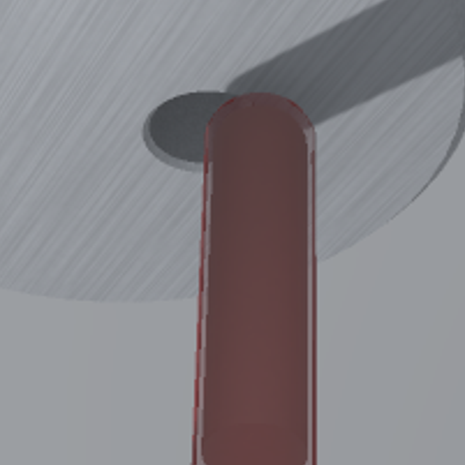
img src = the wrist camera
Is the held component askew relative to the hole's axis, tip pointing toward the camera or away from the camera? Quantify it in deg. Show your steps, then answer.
If it were straight, the held component would be seen about 52° from end-on
It's seen about 44° from end-on
Its tail end leans 52 - 44 = 8° toward the camera, so its tip points away from the camera
Answer: away, 8°

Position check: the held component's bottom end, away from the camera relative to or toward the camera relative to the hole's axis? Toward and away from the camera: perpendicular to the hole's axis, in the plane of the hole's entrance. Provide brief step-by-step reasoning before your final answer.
Tip at (260, 129), hole at (207, 133)
Gap along the axis ≈ 2.3 mm
Pushed straight in, it lands at (259, 107)
Its miss has a component of 24.1 px toward the camera
Scale that way ≈ 7.61 px/mm
Offset = 24.1 / 7.61 = 3.2 mm
Answer: toward

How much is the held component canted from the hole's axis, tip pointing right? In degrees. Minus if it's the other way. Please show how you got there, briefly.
Tip at (260, 129)
30 mm back along its center line: (255, 423)
If it were straight, that would be at (277, 452)
The difference has a component of 21.4 px left
At about 13.45 px/mm, that's 21.4 / 13.45 = 1.6 mm
Its tail end leans asin(1.6 / 30) = 3° that way, so its tip points right
Answer: 3

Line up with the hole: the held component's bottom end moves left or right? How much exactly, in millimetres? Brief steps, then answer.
Tip at (260, 129), hole at (207, 133)
Gap along the axis ≈ 2.3 mm
Pushed straight in, it lands at (259, 107)
Its miss has a component of 53.3 px right
Scale that way ≈ 11.94 px/mm
Offset = 53.3 / 11.94 = 4.5 mm
Answer: left, 4.5 mm
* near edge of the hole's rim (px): (204, 95)
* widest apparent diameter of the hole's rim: 115 px
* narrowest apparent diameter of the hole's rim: 73 px
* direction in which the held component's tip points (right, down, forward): [0.00, -0.85, 0.53]
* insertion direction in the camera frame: [-0.05, -0.91, 0.41]
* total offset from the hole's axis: 5.5 mm
